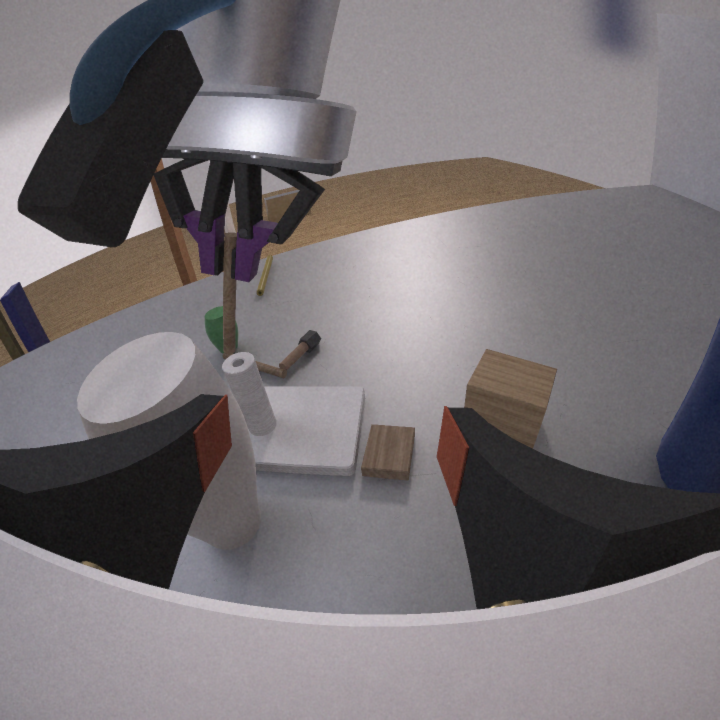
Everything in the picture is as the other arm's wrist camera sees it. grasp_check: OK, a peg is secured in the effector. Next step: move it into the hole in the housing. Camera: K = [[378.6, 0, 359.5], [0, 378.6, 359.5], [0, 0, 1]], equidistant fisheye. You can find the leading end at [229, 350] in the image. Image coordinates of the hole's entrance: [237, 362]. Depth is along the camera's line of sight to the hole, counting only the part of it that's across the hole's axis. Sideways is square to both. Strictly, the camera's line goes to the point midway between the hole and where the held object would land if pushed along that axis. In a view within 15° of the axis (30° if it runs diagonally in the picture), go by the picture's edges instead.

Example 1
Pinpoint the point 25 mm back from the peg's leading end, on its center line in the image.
[229, 314]

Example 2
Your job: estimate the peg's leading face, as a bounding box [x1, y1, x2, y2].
[223, 346, 235, 354]

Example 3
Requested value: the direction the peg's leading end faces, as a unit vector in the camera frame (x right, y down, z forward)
[-0.19, 0.79, 0.58]

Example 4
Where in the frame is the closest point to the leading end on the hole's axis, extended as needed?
[233, 350]

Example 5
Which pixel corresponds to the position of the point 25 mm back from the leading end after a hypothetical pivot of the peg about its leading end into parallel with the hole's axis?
[216, 315]

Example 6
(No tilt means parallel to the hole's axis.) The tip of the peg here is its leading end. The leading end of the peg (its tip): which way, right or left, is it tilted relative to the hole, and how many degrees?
Left, 15.9°

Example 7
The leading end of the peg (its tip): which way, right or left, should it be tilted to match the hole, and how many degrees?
Right, 15.9°
